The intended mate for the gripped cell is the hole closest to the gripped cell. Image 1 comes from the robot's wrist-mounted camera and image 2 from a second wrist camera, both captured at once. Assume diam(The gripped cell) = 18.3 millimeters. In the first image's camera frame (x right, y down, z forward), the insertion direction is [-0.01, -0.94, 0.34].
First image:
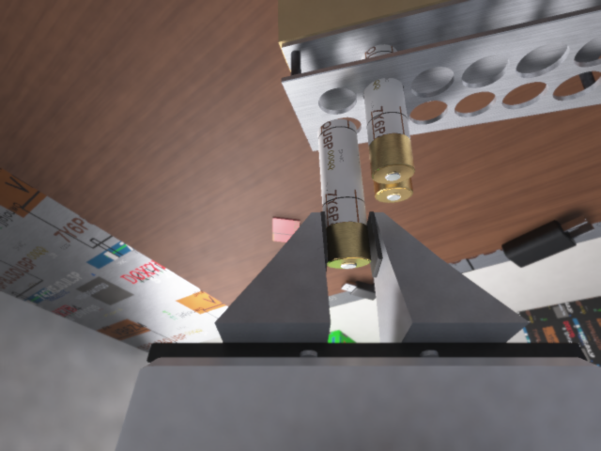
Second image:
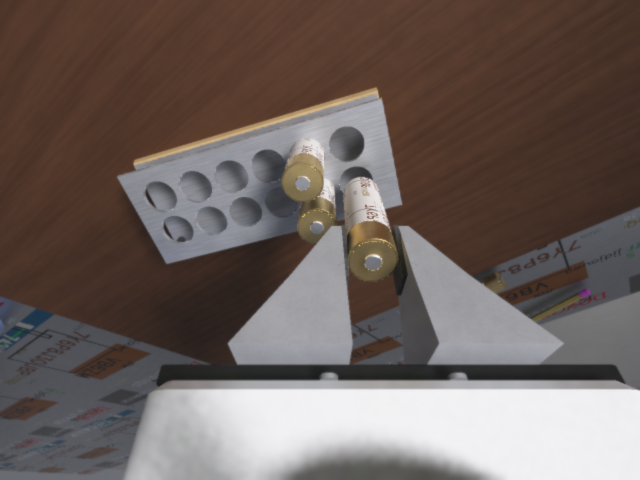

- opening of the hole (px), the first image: (337, 101)
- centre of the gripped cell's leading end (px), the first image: (336, 130)
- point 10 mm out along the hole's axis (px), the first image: (338, 118)
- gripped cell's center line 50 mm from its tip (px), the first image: (345, 229)
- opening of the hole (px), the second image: (356, 182)
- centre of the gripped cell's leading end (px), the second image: (360, 193)
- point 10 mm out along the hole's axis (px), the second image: (357, 189)
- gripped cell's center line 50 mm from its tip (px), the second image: (369, 240)
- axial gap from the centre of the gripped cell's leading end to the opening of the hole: 17.0 mm
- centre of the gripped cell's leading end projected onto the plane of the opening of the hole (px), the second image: (358, 182)
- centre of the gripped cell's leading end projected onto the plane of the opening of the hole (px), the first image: (335, 101)
